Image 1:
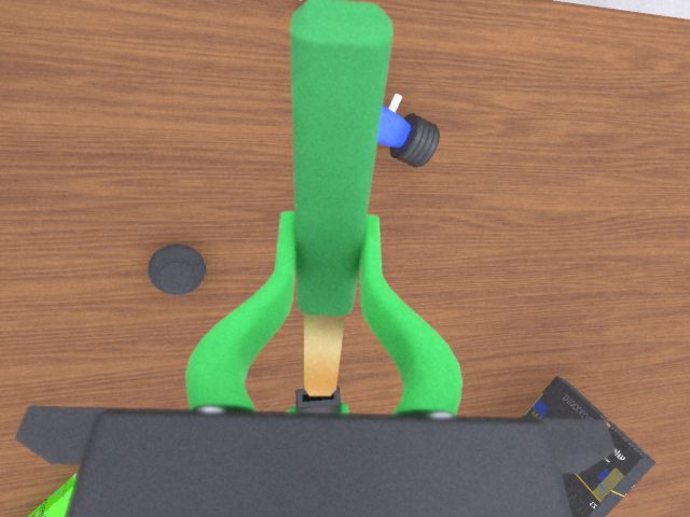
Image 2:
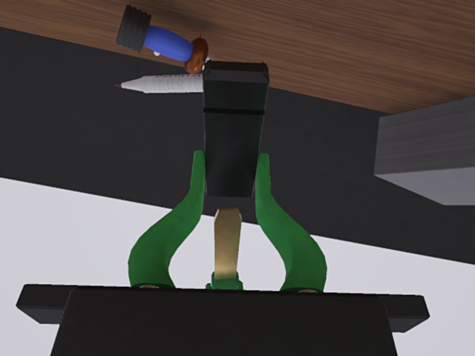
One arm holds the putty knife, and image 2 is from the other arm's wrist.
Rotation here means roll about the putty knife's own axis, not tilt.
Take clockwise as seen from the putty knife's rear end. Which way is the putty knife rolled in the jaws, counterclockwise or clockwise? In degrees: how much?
0°
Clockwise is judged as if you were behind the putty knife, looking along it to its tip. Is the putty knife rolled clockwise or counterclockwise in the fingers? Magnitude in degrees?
0°
